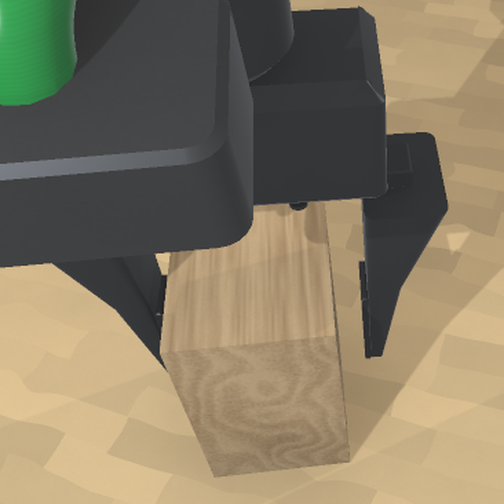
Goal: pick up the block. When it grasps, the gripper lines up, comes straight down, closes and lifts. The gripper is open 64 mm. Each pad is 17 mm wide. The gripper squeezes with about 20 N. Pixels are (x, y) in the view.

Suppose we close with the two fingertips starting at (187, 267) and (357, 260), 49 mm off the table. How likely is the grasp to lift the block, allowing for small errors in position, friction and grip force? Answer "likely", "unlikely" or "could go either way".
likely
